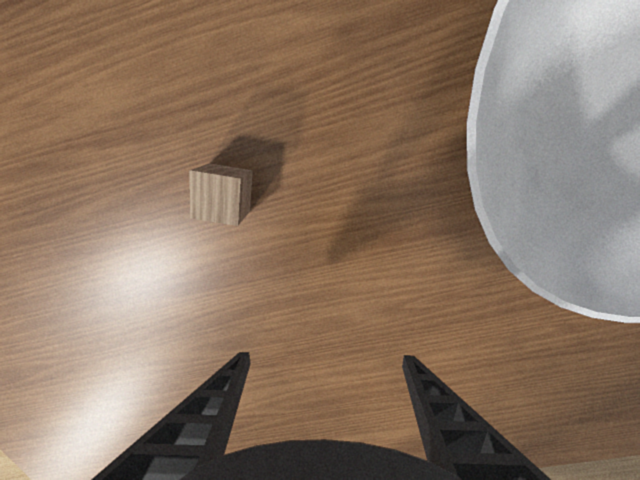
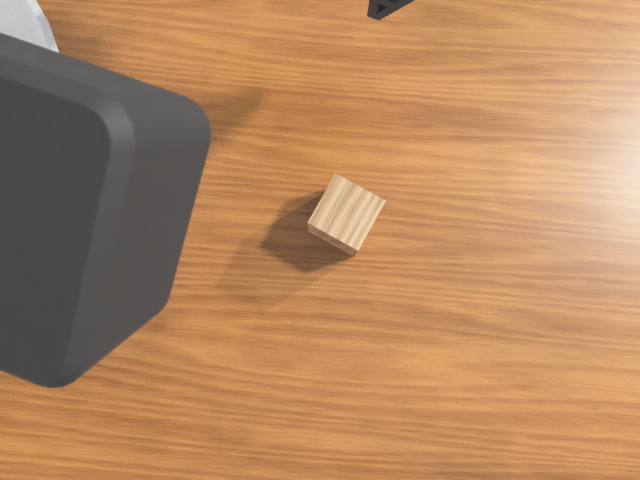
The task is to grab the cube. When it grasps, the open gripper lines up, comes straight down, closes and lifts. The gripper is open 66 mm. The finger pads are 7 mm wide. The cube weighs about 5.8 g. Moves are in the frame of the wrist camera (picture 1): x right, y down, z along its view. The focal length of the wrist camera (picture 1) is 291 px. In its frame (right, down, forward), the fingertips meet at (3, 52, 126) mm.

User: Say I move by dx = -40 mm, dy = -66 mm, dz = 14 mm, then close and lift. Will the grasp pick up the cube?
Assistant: Yes

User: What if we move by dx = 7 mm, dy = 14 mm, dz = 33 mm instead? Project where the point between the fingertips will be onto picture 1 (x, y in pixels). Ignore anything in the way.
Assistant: (337, 359)

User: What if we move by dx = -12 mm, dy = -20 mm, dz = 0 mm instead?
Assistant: (297, 312)
